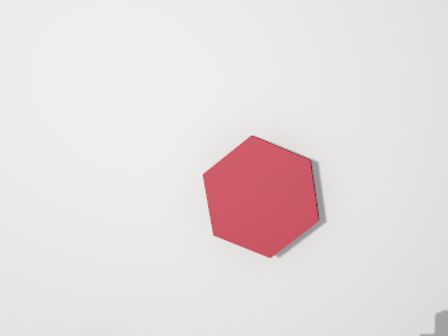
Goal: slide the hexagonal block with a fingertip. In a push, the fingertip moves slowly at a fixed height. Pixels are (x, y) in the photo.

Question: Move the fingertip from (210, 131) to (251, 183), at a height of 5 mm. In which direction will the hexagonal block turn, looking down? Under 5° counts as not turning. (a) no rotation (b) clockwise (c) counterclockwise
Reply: a
